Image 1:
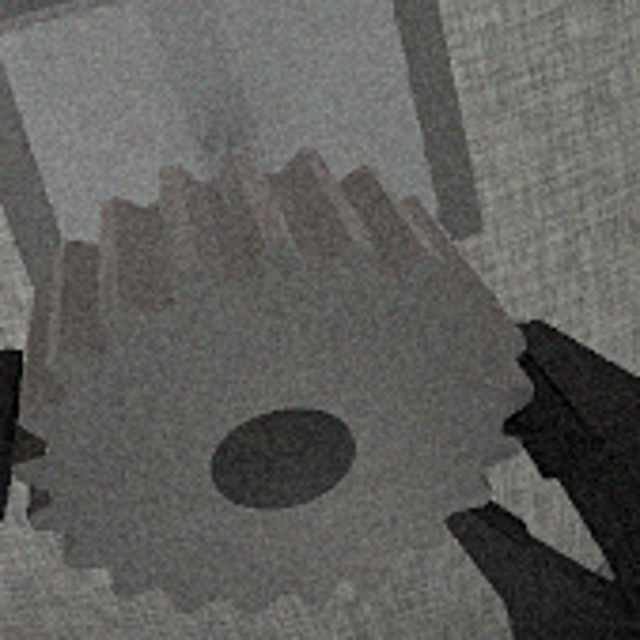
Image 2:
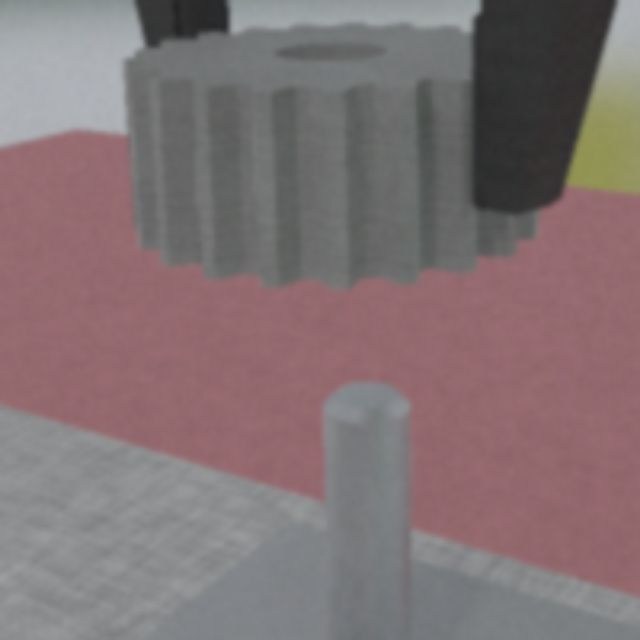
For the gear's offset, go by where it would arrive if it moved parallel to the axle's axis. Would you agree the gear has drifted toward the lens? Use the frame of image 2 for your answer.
No
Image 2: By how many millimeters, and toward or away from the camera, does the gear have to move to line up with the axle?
3.5 mm toward the camera.
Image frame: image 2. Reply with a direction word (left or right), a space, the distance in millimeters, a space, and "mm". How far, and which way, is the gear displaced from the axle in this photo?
left 3.4 mm
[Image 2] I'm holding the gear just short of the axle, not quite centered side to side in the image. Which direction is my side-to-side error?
Leftward.
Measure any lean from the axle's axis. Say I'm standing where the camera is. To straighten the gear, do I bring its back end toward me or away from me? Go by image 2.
Away
